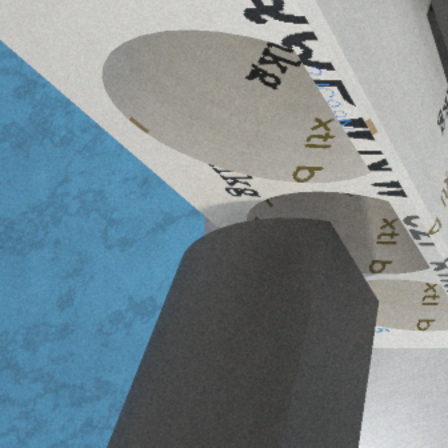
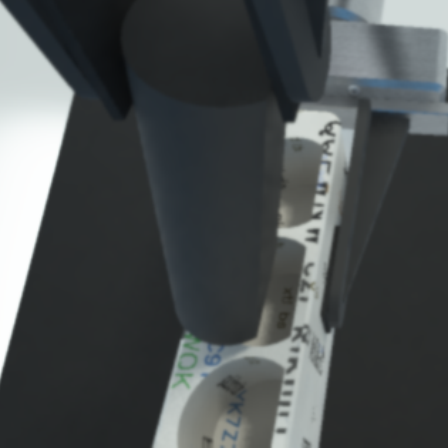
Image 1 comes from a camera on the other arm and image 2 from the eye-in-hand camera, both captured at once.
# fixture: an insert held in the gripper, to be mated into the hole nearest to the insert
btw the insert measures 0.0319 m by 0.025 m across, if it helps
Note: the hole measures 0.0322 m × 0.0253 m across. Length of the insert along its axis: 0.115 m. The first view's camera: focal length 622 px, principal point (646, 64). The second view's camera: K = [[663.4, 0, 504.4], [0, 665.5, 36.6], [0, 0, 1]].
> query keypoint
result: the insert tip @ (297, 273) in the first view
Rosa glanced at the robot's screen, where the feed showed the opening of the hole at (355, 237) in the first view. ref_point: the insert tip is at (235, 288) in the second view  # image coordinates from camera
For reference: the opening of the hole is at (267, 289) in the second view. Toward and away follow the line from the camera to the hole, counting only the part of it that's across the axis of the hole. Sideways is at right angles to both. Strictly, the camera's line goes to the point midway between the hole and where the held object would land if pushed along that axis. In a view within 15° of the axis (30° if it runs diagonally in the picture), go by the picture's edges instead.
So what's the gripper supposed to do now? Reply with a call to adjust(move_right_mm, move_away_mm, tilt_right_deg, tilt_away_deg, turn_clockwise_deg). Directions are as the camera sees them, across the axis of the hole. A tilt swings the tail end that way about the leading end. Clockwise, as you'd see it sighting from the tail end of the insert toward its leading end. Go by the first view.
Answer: adjust(6.6, -5.0, -5, 10, 0)
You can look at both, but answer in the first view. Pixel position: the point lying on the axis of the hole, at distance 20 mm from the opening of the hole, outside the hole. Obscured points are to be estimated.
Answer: (315, 369)
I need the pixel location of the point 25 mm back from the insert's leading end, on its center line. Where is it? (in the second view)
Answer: (234, 252)
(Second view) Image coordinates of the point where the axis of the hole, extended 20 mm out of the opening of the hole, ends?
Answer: (256, 269)
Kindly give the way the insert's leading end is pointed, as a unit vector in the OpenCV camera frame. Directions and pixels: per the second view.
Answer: [-0.28, 0.65, 0.71]
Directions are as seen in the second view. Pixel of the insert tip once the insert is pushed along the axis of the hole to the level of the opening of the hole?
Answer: (238, 293)
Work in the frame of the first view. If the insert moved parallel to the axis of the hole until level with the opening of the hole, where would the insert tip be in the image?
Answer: (309, 241)
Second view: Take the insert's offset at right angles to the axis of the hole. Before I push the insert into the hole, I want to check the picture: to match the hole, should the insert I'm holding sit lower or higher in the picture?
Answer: higher
